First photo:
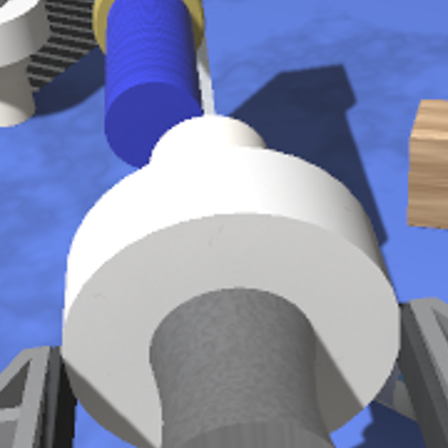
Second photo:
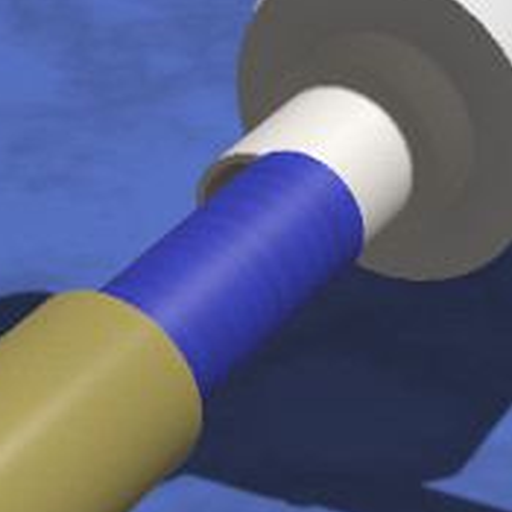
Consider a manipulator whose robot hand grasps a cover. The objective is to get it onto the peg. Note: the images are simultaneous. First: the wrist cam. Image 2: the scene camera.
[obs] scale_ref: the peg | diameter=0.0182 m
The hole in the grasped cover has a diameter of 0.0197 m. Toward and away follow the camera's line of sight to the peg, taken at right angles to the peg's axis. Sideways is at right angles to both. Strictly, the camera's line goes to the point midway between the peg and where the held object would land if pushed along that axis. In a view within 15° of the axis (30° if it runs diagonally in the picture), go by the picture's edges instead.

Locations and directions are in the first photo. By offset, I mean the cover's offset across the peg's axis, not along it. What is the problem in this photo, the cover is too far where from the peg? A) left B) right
B

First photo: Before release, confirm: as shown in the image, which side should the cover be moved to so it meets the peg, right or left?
Left

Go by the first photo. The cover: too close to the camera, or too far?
Too far

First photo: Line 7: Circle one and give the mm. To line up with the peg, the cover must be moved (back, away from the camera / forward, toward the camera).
Forward, toward the camera, 6 mm
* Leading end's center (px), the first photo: [210, 169]
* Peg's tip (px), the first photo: [155, 127]
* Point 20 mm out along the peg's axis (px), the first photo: [158, 189]
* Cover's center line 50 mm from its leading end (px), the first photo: [233, 358]
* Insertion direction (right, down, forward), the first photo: [-0.08, -0.67, 0.74]
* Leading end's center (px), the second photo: [265, 229]
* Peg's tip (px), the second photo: [301, 215]
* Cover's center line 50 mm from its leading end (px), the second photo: [439, 77]
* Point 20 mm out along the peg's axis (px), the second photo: [376, 148]
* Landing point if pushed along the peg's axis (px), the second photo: [245, 247]
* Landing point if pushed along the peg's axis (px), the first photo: [208, 154]

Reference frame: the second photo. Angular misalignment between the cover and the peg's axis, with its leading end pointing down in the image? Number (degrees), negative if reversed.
0
